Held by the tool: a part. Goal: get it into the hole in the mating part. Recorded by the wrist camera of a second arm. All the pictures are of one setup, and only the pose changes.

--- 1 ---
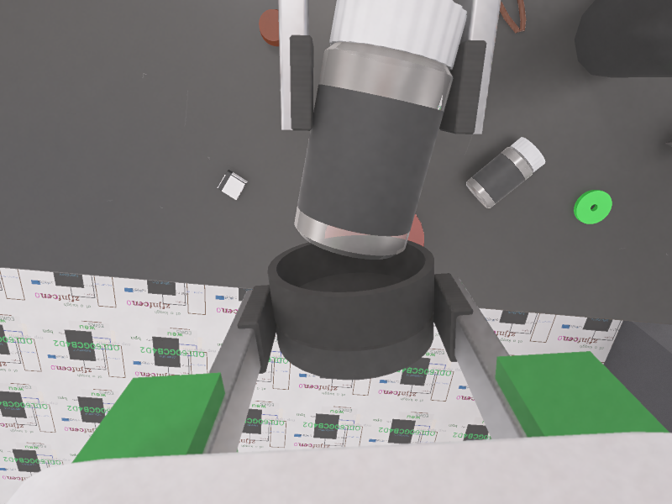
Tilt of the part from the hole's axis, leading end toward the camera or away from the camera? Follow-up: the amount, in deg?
away, 0.7°
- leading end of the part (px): [348, 239]
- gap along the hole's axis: 4.2 mm

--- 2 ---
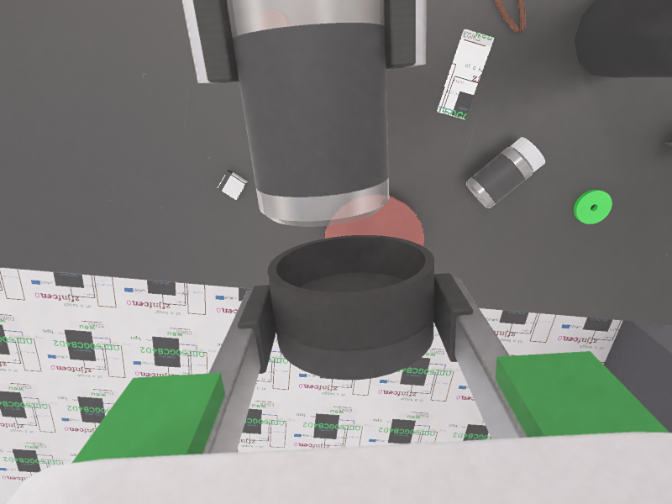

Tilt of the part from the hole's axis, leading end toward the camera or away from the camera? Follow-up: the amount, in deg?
away, 3.2°
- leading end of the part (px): [324, 207]
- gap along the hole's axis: 17.0 mm

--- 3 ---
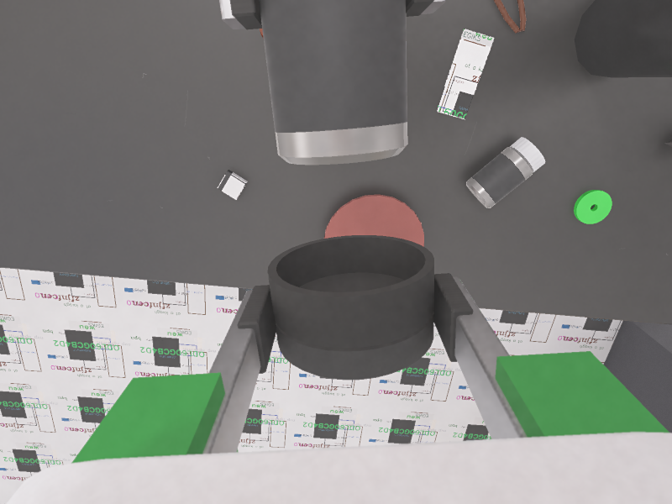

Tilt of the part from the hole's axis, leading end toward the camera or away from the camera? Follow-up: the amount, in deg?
0.0°
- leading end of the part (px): [342, 156]
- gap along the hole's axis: 29.2 mm

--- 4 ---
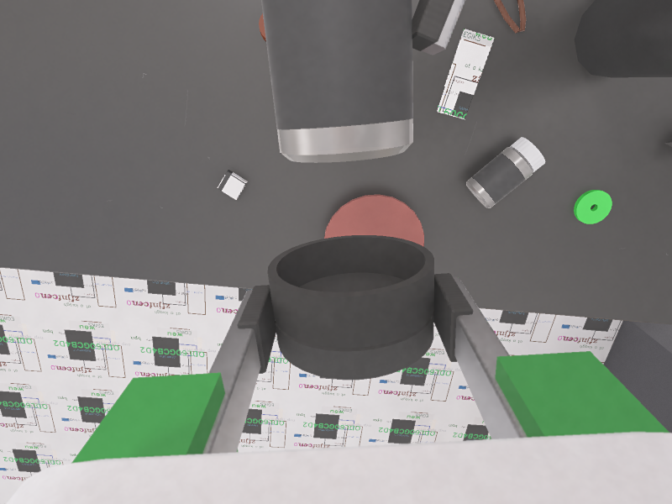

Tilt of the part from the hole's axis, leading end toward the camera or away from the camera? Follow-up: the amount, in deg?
away, 0.2°
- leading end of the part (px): [346, 153]
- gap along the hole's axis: 30.0 mm

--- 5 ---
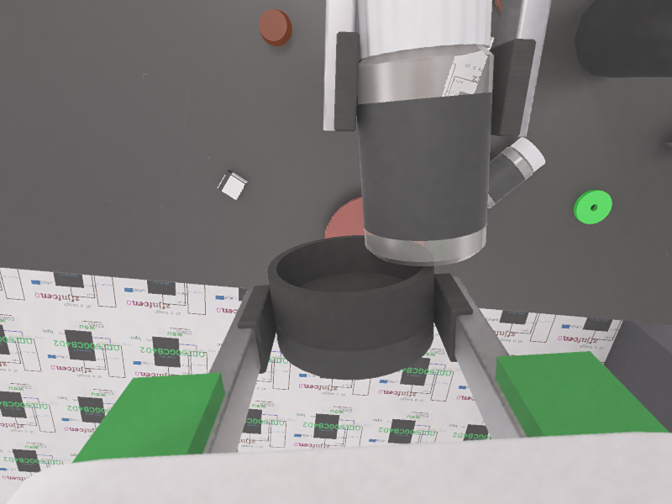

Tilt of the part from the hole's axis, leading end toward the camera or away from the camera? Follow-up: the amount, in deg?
away, 0.1°
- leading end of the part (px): [423, 246]
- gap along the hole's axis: 1.7 mm

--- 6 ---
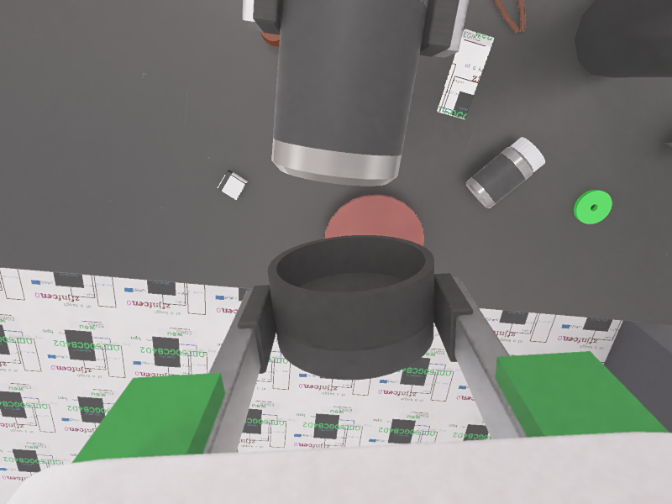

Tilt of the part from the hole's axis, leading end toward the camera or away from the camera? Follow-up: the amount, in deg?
0.0°
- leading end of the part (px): [334, 173]
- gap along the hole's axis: 24.7 mm

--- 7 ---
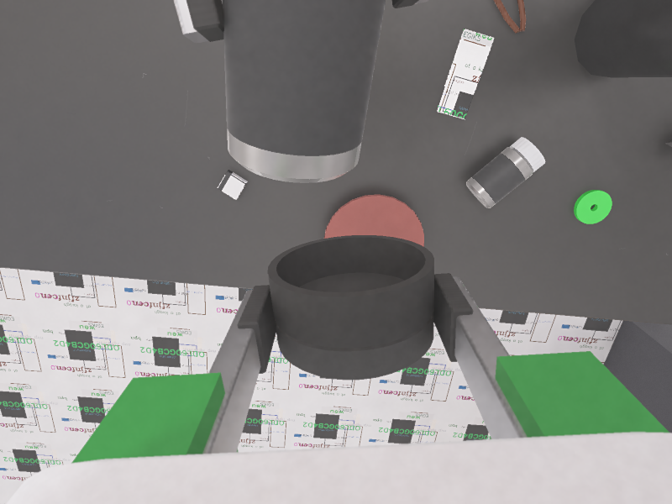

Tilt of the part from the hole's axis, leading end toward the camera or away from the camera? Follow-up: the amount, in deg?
away, 16.7°
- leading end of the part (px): [294, 157]
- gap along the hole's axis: 30.0 mm

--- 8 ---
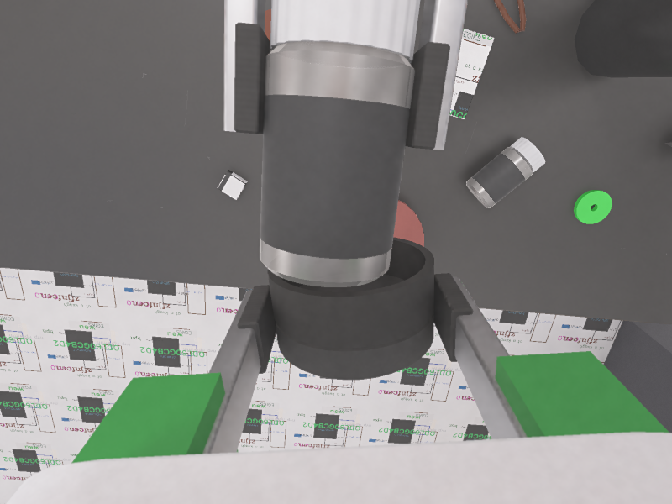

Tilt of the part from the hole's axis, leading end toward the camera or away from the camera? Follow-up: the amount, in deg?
toward, 2.7°
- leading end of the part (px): [324, 265]
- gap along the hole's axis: 2.6 mm
